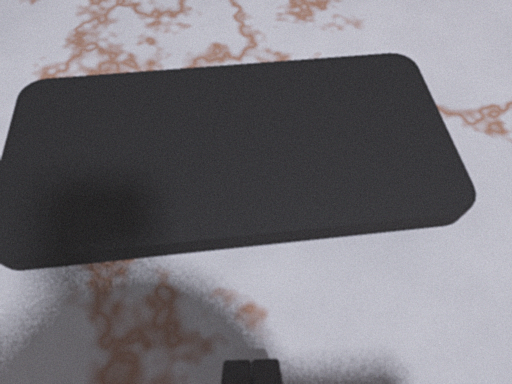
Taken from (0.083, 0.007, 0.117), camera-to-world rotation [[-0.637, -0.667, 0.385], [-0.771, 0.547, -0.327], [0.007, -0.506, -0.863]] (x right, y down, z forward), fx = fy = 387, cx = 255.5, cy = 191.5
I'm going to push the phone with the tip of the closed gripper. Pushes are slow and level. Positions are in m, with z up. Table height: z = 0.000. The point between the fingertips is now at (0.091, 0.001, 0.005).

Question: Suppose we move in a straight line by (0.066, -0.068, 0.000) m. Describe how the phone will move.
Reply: It slides, and turns counterclockwise by about 25° (seen from above).

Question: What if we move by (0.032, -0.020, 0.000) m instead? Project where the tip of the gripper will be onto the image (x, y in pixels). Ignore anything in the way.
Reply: (234, 243)
